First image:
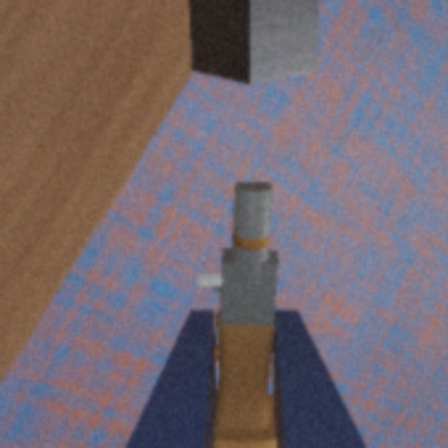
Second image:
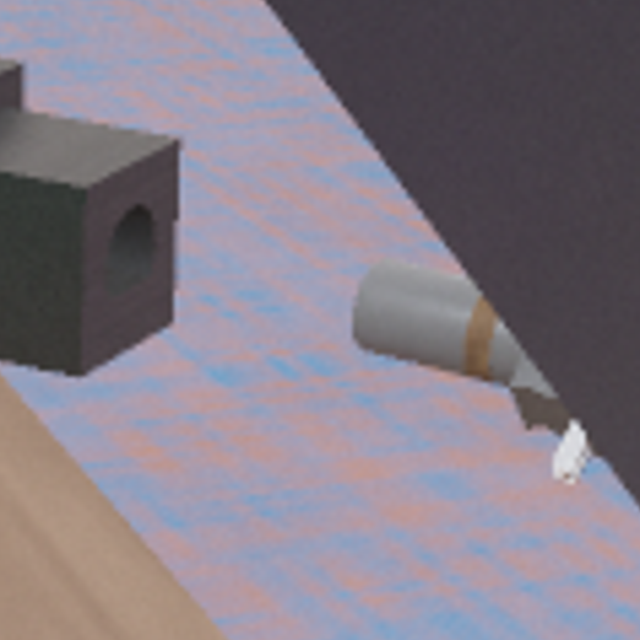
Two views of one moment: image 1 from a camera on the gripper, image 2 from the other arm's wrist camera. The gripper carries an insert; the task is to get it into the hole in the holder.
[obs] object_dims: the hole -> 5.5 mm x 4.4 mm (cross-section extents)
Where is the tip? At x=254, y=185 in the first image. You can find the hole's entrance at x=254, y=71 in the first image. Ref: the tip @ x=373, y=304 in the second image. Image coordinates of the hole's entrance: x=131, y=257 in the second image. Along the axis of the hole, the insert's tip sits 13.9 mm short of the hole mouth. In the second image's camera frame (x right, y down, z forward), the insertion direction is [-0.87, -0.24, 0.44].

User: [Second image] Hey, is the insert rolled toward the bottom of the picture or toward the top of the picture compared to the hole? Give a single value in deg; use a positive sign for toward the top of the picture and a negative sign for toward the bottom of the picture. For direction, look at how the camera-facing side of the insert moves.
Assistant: -41
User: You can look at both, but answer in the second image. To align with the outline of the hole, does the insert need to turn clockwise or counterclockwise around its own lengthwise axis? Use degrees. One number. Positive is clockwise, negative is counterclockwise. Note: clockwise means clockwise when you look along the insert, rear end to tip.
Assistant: 41
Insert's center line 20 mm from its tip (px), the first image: x=246, y=325
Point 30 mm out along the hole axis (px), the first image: x=254, y=299
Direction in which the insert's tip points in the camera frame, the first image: [0.05, -0.90, -0.44]
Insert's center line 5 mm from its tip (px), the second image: x=462, y=326
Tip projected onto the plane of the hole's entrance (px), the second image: x=130, y=256
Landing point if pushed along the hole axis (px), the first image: x=253, y=71
